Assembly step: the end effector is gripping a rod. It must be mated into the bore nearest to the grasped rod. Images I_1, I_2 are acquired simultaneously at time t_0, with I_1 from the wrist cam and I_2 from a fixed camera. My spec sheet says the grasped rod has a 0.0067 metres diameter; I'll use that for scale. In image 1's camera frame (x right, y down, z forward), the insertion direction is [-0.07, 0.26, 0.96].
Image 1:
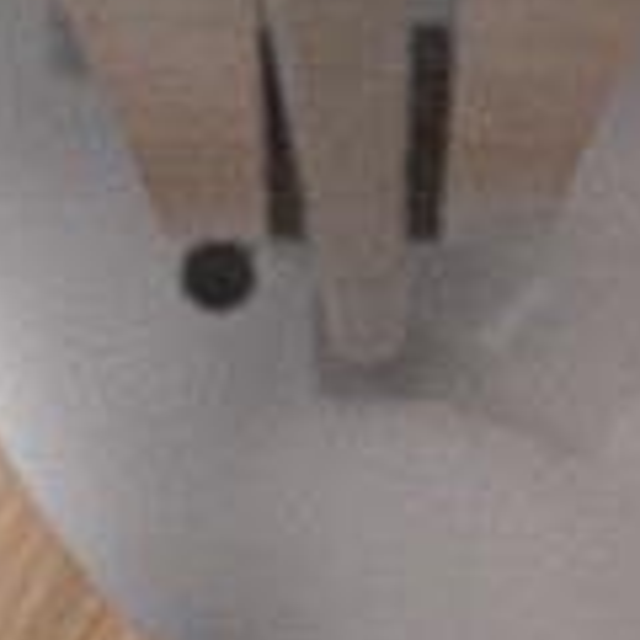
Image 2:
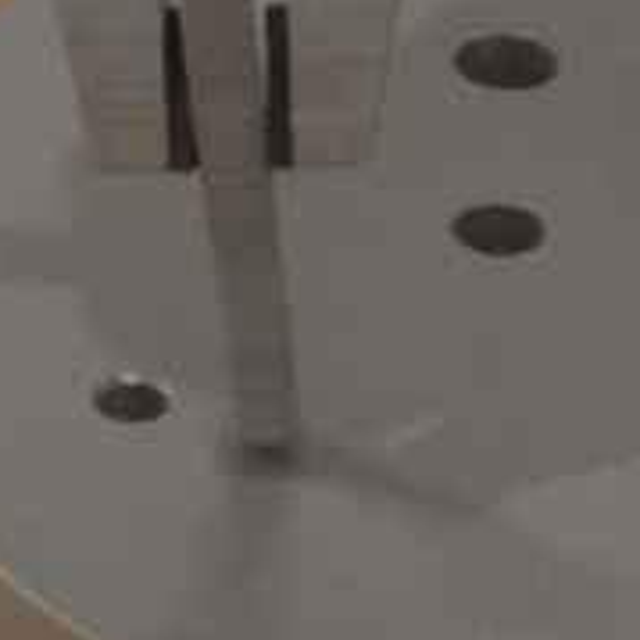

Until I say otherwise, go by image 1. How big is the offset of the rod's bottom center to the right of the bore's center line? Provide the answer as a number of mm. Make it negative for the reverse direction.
14.2
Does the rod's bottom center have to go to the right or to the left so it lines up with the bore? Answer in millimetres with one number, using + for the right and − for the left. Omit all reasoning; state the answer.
-14.2
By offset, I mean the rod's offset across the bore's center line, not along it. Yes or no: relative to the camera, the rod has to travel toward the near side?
No
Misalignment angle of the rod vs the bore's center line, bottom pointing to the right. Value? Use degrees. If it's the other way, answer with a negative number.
8
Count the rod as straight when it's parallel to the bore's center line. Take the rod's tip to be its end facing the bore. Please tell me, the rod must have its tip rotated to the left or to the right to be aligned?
To the left.
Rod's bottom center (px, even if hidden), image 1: (368, 331)
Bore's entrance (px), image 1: (219, 272)
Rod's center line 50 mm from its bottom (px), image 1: (343, 70)
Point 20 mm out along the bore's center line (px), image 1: (220, 194)
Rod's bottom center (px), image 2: (268, 432)
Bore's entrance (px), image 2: (132, 397)
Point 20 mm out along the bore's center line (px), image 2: (134, 225)
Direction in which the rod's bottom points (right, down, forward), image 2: [0.12, 0.80, 0.59]
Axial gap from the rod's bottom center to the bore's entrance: 0.4 mm
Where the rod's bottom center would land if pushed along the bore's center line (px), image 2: (268, 436)
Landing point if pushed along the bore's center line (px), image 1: (368, 332)
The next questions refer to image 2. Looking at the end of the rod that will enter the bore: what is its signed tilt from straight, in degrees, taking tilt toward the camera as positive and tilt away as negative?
2°
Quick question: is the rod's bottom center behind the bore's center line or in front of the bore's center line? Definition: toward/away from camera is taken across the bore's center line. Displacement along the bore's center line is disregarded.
In front
